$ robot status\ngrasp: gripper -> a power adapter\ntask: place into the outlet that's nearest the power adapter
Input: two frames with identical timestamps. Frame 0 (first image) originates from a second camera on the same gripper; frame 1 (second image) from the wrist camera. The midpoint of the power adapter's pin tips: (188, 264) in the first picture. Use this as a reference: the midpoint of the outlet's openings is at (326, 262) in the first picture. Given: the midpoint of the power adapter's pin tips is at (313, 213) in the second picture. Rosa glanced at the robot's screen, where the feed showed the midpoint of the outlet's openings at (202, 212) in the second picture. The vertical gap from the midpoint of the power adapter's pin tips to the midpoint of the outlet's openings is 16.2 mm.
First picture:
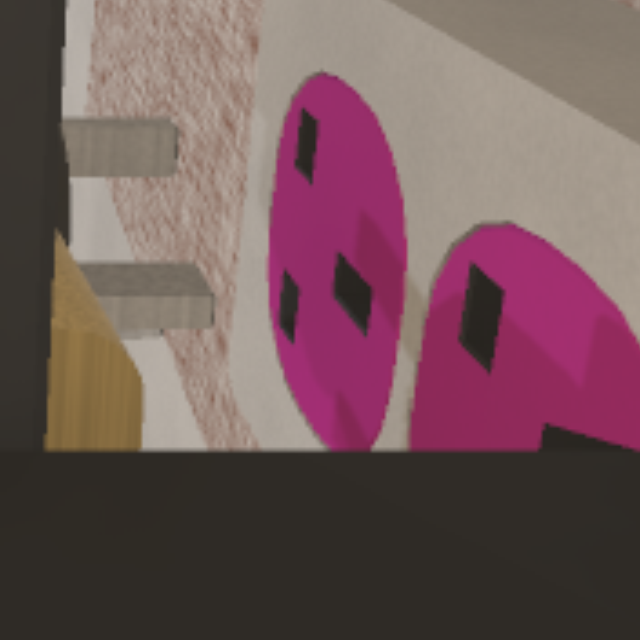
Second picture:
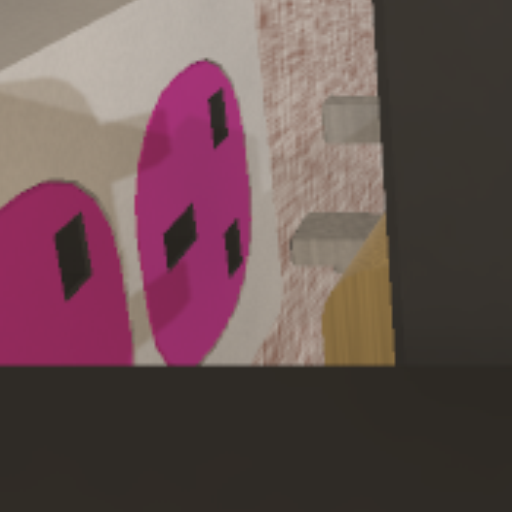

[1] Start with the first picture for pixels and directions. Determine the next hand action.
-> It's lined up and straight, so slide it straight in.
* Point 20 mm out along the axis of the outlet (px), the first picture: (155, 264)
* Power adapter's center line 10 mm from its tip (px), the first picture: (102, 264)
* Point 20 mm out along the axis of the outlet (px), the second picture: (339, 213)
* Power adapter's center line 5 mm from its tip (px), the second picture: (347, 214)
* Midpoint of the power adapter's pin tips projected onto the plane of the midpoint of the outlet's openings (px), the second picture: (201, 212)
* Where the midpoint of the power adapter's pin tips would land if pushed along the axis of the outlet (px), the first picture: (326, 262)
